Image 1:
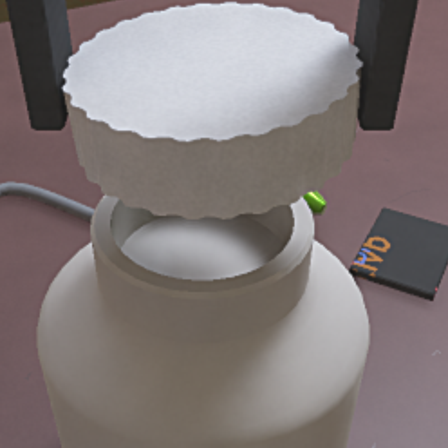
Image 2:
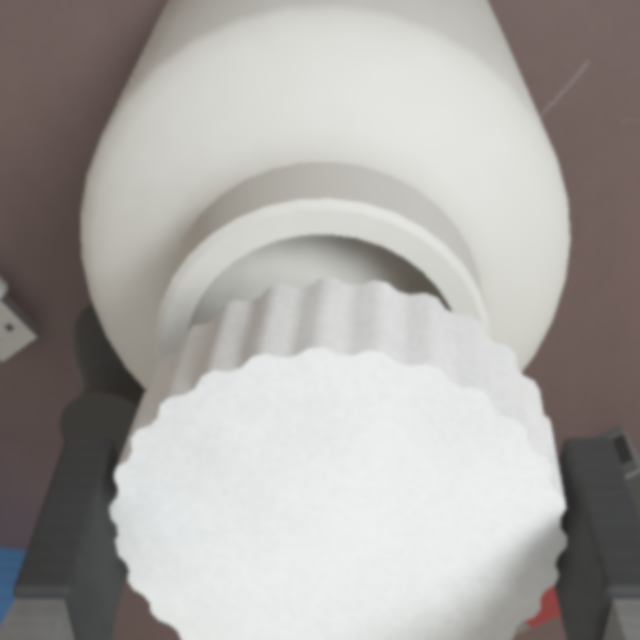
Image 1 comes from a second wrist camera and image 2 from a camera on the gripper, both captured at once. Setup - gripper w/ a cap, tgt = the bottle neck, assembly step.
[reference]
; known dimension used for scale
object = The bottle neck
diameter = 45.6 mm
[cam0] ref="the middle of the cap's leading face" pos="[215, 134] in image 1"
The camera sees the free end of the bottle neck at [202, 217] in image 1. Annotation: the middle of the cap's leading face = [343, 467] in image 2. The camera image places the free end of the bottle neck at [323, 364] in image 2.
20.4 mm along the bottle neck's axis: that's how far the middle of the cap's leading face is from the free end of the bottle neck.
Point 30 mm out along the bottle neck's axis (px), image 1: [200, 80]
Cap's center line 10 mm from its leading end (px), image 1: [212, 83]
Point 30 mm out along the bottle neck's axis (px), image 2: [320, 506]
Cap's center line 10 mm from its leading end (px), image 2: [338, 521]
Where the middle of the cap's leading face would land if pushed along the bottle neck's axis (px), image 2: [342, 376]
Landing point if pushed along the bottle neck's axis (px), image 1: [215, 223]

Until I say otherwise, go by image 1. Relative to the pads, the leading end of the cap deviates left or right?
Right

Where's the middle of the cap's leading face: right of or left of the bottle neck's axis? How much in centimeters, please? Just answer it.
0.26 cm right

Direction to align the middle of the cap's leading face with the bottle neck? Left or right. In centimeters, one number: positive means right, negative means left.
-0.26

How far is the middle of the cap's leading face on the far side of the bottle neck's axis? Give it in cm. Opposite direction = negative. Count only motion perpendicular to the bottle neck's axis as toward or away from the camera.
-0.19

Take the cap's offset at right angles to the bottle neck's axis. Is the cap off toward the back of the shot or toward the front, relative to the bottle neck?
Toward the front

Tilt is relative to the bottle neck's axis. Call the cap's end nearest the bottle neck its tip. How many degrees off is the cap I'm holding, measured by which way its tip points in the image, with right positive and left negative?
3°

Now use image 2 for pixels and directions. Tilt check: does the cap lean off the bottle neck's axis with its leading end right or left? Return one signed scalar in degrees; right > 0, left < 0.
3

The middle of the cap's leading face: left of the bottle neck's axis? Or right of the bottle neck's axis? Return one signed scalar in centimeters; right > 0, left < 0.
0.26
